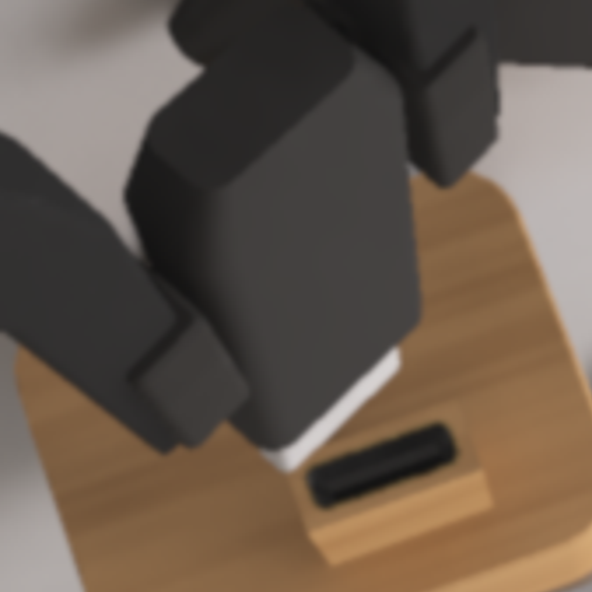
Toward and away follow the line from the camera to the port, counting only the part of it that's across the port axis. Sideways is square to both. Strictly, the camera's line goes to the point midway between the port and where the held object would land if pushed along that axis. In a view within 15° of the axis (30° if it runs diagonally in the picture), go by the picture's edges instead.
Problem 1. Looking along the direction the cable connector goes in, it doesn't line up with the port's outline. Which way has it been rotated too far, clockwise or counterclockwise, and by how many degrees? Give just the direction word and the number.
counterclockwise 28
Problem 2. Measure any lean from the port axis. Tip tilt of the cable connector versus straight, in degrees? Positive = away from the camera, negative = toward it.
-2°
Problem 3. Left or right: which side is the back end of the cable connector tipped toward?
Right
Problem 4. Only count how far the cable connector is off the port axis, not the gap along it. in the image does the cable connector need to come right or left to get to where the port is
right
